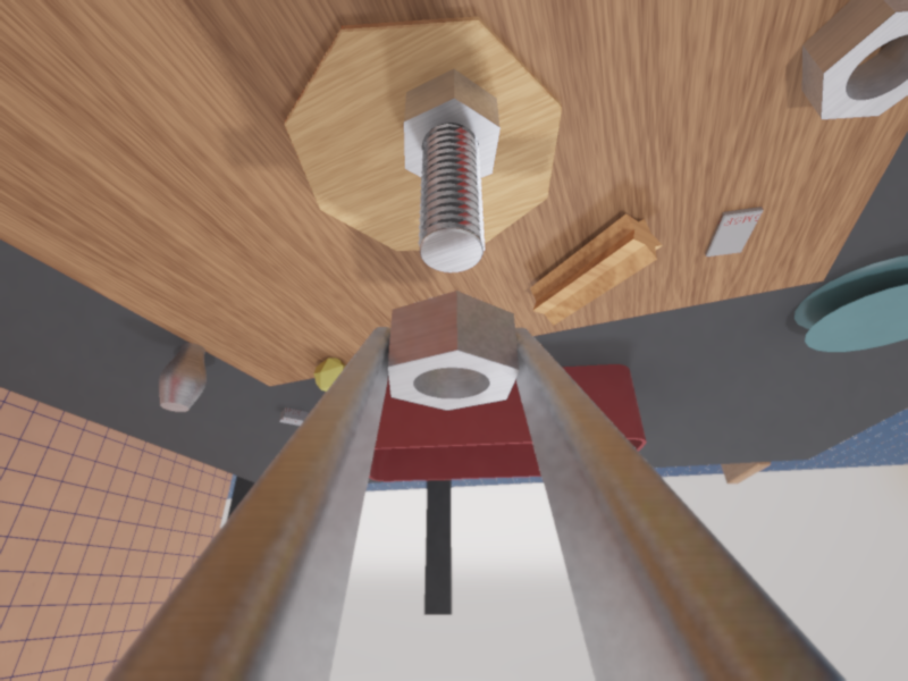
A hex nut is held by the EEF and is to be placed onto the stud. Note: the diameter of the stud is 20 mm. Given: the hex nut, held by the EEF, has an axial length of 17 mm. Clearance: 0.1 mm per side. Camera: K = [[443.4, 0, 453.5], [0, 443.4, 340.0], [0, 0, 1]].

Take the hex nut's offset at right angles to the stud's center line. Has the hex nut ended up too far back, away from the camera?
Yes
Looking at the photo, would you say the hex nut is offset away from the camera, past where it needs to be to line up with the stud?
Yes
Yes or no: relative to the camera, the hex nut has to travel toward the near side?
Yes
